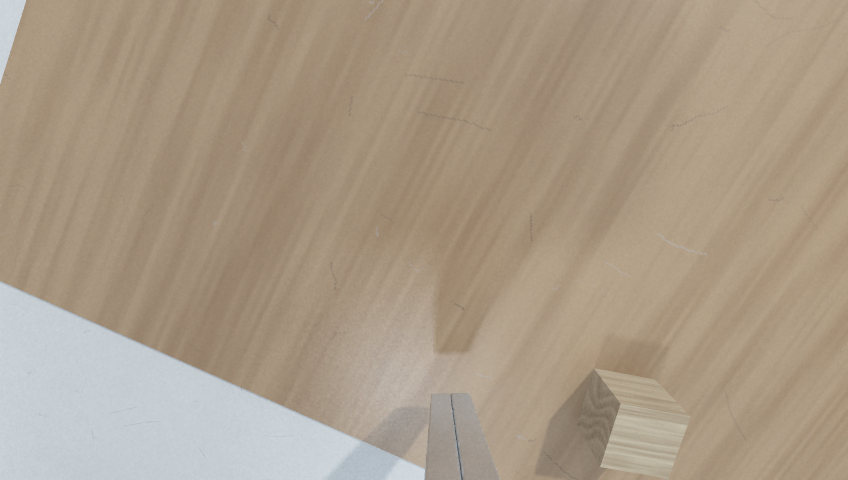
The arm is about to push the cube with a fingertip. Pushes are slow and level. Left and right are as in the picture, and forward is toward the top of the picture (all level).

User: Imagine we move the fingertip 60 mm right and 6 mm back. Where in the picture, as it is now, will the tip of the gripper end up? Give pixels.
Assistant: [627, 413]

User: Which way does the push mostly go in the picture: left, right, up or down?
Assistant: right

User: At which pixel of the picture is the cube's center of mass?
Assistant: [629, 420]

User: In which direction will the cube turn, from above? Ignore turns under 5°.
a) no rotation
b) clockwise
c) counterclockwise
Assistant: b

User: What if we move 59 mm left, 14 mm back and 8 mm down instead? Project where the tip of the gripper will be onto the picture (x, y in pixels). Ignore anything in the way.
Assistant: [283, 424]

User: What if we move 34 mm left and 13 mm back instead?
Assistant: [349, 435]

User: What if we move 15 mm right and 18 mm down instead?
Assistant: [487, 373]
